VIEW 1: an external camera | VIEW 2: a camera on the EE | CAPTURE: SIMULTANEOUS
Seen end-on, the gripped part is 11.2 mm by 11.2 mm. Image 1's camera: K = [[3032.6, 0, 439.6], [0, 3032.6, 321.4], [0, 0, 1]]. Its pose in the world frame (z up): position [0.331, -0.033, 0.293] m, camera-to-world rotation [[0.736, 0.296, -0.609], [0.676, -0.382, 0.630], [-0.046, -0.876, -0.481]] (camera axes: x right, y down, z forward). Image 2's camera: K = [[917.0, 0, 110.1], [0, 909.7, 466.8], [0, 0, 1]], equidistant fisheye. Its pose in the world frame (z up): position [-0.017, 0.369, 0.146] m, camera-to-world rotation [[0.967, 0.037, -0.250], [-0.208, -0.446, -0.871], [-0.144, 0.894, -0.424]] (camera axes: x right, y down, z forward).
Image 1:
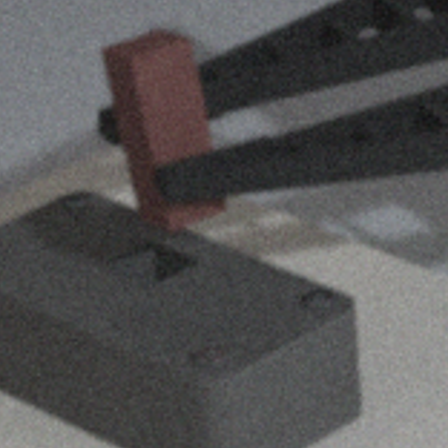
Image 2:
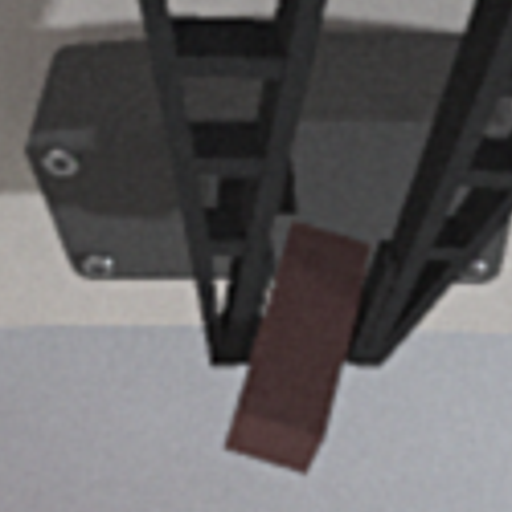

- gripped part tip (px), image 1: x=183, y=214
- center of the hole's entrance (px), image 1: x=149, y=264
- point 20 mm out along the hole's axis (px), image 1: x=138, y=160
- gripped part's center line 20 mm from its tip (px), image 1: x=158, y=104
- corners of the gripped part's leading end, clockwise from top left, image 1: x=139, y=219, x=196, y=198, x=227, y=210, x=170, y=232
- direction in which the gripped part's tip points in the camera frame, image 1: [0.18, 0.92, 0.36]
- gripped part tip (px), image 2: x=323, y=255
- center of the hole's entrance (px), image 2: x=252, y=187
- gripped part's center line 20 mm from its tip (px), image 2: x=292, y=372
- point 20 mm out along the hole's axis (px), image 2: x=244, y=291
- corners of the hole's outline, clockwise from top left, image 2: x=203, y=157, x=292, y=156, x=297, y=215, x=214, y=215
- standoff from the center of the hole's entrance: 13 mm
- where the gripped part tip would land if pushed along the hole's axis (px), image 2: x=324, y=188
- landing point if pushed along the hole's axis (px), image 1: x=190, y=282

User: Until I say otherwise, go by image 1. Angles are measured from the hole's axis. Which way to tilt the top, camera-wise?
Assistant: Toward the camera.

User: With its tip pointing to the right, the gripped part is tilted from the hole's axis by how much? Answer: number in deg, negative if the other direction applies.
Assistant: 6.8

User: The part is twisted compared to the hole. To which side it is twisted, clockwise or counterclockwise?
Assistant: Clockwise

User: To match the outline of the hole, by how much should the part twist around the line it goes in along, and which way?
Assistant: Anticlockwise, 13.3°.

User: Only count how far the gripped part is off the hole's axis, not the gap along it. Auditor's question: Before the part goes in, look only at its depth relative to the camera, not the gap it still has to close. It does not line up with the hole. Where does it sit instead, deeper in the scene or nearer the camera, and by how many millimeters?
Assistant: Nearer the camera, 8 mm

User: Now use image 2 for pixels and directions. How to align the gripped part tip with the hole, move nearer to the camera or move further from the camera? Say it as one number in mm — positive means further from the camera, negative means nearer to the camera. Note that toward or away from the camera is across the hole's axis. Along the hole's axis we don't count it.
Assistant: 0

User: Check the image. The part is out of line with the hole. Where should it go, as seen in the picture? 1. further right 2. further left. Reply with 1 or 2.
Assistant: 2

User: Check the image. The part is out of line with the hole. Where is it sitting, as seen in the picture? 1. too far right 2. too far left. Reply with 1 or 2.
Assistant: 1
